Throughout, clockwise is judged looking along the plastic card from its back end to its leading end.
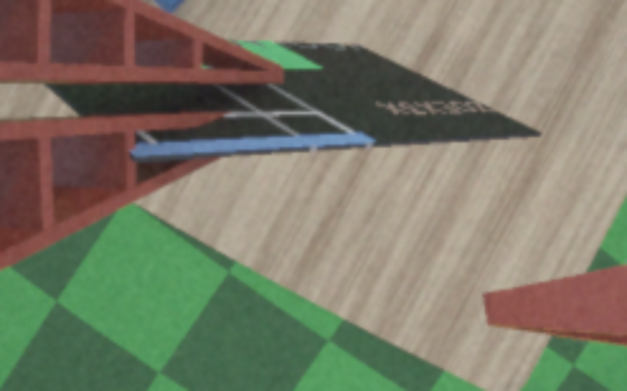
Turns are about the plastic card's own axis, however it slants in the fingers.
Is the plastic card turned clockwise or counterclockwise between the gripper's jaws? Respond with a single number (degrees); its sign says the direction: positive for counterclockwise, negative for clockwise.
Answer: -20
